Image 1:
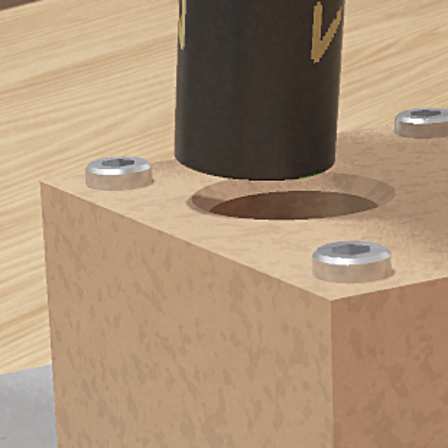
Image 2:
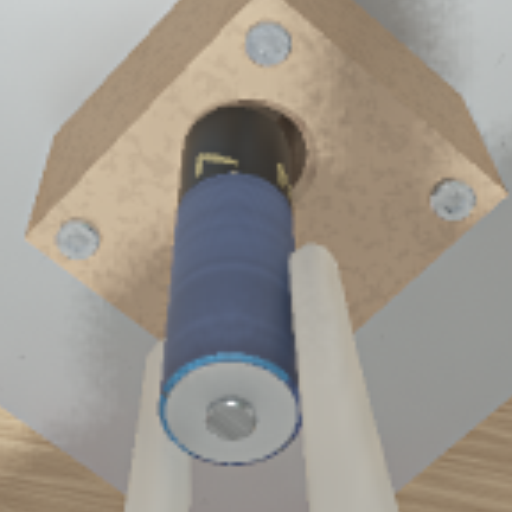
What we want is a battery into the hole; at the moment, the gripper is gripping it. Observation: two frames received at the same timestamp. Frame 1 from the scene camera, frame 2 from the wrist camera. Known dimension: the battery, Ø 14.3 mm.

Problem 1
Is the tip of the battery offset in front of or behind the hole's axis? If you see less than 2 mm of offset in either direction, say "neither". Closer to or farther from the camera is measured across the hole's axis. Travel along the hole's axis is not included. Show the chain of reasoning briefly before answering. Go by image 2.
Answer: Image 2: tip at [235, 152], hole at [251, 160]
Image 1: tip at [254, 161], hole at [293, 195]
Let g be the gap along the axis, d the offset away from image 2's camera, and s the offset to the right in image 2
s ≈ -2.1 mm
In image 2 it looks -1.2 mm out along the axis: 0.44 g + 0.9 d + 0.01 s = -1.2
In image 1 it looks 3.1 mm out along the axis: 0.97 g - 0.06 d + 0.23 s = 3.1
Solving: g = 3.5 mm, d = -3.0 mm
Answer: In front
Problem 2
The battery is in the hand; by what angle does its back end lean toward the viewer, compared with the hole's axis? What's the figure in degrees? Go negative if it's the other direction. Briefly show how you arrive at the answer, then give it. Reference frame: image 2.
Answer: If it were straight, the battery would be seen about 26° from end-on
It's seen about 31° from end-on
Its back end leans 31 - 26 = 5° away from the viewer, so its tip points toward the viewer
Answer: -5
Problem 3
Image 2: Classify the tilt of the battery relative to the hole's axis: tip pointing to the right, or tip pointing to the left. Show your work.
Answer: Tip at [235, 152]
50 mm back along its center line: [231, 413]
If it were straight, that would be at [243, 377]
The difference has a component of 13.9 px to the left
At about 10.34 px/mm, that's 13.9 / 10.34 = 1.3 mm
Its back end leans asin(1.3 / 50) = 1° that way, so its tip points to the right
Answer: Right
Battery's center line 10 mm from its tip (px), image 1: [259, 48]
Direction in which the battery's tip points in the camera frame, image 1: [-0.04, 0.91, 0.41]
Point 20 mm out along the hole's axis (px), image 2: [255, 232]
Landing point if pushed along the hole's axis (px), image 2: [235, 141]
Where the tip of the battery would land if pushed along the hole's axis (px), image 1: [255, 199]
